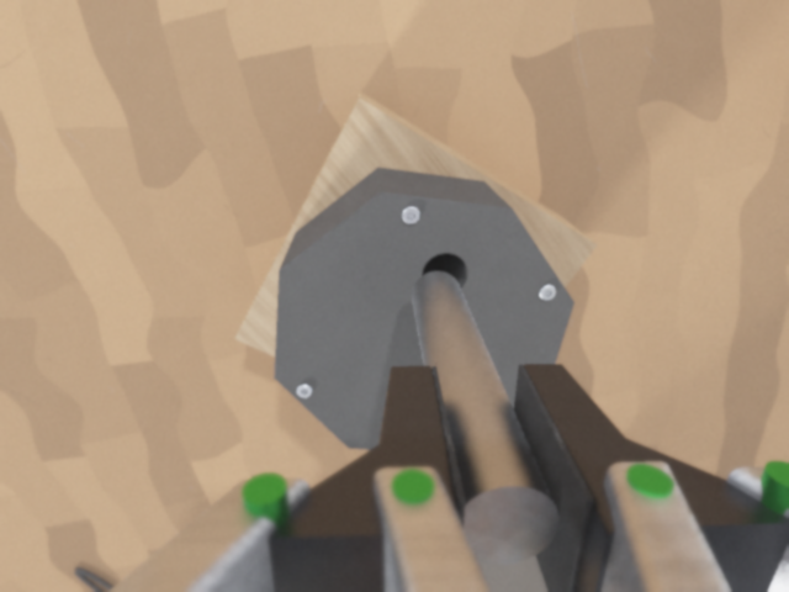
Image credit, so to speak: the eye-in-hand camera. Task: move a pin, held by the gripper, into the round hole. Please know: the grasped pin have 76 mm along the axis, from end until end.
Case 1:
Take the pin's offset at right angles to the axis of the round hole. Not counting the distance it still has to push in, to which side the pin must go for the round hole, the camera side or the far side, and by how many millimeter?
To the far side, 2 mm.
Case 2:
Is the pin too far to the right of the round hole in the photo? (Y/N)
N
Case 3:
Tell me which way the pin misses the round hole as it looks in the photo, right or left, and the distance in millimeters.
Left, 4 millimeters
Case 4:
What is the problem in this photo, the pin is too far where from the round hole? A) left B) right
A
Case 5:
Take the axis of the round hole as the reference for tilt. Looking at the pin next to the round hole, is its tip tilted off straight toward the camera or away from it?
Its tip is tilted off away from the camera.
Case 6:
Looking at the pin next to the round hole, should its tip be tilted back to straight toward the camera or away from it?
Its tip should be tilted back toward the camera.
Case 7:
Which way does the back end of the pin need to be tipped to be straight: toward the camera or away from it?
The back end needs to be tipped away from the camera.
